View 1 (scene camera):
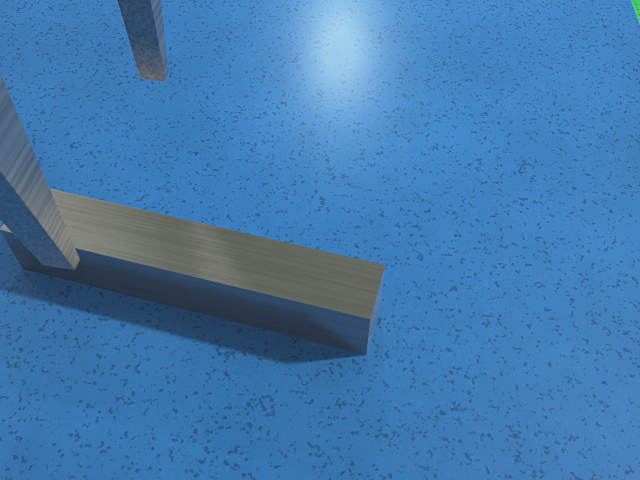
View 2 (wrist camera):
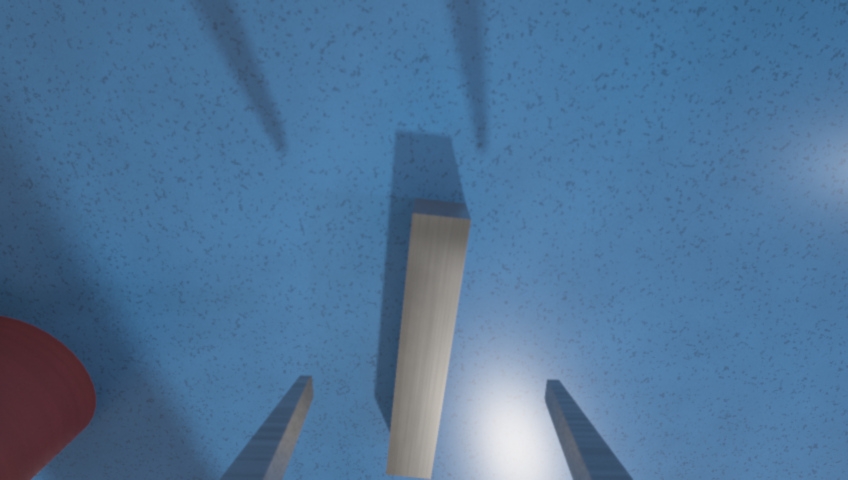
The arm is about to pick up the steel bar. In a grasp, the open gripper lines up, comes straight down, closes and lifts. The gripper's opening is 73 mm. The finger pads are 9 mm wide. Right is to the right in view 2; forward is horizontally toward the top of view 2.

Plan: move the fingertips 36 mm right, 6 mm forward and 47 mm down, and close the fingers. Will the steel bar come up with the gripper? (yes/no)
no

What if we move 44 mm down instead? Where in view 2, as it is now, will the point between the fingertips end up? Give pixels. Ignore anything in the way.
[429, 314]

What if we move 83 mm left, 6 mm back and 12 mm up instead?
[145, 427]

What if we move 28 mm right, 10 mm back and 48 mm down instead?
[494, 330]

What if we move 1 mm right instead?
[431, 386]

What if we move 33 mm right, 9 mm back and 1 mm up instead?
[531, 414]

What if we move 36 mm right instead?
[542, 388]
